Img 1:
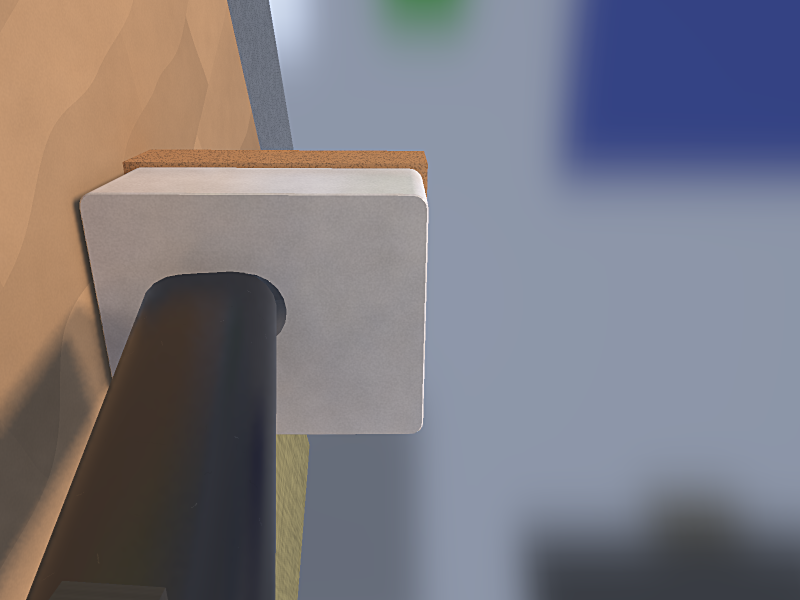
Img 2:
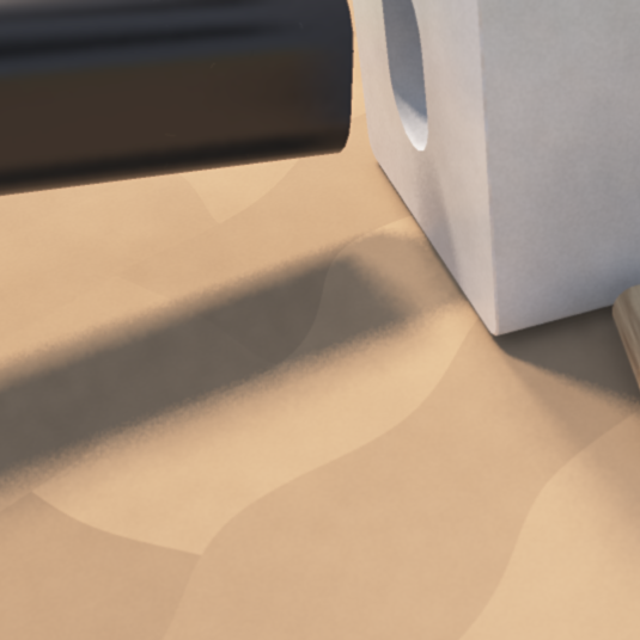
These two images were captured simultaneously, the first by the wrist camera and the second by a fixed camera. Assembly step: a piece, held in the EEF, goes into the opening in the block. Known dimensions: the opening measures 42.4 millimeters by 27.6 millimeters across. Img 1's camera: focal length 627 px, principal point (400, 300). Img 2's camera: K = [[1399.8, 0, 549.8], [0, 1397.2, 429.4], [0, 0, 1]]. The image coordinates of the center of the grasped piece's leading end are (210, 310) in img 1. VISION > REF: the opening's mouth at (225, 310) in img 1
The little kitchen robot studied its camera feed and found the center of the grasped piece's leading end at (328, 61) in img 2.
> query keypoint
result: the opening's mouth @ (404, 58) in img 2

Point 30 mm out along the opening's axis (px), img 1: (201, 349)
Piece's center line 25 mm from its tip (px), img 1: (202, 353)
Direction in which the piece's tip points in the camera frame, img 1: [-0.17, -0.48, 0.86]
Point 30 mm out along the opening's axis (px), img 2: (270, 85)
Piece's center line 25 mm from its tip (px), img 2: (217, 71)
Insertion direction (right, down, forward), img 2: [0.92, -0.27, 0.28]
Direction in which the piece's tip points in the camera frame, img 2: [0.87, -0.21, 0.46]
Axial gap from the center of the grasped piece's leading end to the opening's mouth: 15.4 mm
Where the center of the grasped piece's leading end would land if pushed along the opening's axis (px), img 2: (395, 47)
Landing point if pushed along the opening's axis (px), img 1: (222, 292)
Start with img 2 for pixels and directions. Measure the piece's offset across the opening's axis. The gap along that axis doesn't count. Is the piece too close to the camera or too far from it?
Too far
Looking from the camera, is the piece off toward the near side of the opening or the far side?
Far side
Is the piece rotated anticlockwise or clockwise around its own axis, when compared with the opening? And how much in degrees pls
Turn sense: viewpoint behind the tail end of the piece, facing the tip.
0 degrees
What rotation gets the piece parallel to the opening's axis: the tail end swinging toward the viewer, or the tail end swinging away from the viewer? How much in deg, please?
Away, 10 degrees
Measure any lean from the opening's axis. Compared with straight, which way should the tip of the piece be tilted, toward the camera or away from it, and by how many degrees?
Toward the camera, 10°
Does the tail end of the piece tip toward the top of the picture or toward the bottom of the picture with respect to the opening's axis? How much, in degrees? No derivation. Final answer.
Up, 5 degrees
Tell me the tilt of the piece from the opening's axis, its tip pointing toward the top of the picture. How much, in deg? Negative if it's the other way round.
-5
